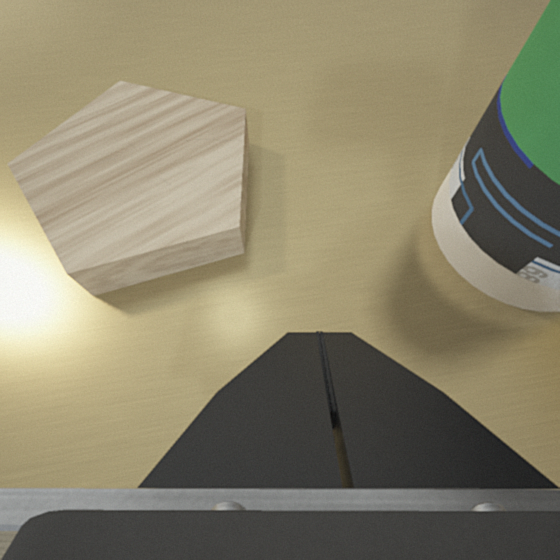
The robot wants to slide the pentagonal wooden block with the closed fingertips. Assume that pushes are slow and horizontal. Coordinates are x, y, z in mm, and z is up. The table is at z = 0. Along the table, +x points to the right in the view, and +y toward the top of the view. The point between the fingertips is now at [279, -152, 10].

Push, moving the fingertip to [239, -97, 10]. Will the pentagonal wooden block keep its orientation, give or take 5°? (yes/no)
no

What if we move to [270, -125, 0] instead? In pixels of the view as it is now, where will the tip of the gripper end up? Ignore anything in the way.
[283, 266]

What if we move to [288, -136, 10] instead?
[346, 285]
